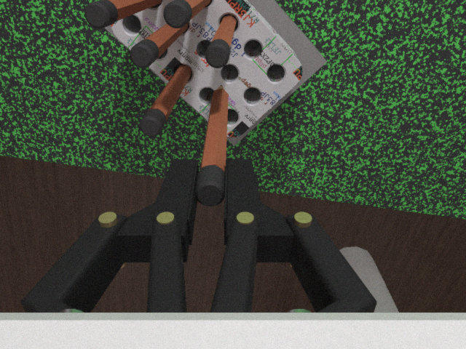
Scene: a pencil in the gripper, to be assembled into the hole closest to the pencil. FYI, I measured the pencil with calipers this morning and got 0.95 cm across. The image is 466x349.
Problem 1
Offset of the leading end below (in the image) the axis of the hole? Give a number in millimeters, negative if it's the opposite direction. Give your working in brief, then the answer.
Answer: Leading end at (221, 85), hole at (229, 73)
Gap along the axis ≈ 22.2 mm
Pushed straight in, it lands at (223, 76)
Its miss has a component of 2.3 px toward the bottom of the picture
Scale that way ≈ 1.55 px/mm
Offset = 2.3 / 1.55 = 1.5 mm
=> 1.5
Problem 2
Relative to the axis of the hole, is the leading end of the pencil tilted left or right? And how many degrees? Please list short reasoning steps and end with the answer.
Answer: Leading end at (221, 85)
50 mm back along its center line: (218, 114)
If it were straight, that would be at (214, 114)
The difference has a component of 4.0 px right
At about 2.08 px/mm, that's 4.0 / 2.08 = 1.9 mm
Its tail end leans asin(1.9 / 50) = 2° that way, so its leading end points left
=> Left, 2°
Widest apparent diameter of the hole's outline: 18 px
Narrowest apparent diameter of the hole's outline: 17 px
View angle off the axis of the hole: 14°
